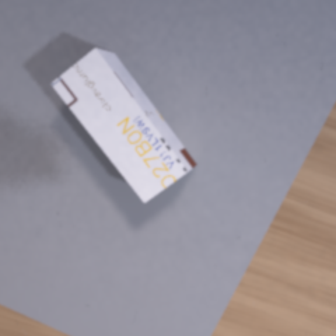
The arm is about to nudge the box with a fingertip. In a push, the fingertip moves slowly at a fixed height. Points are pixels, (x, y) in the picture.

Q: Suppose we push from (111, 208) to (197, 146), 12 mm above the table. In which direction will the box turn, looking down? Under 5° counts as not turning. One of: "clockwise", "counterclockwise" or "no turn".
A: counterclockwise

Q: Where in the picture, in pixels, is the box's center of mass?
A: (129, 127)

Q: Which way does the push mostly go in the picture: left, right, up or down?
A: right
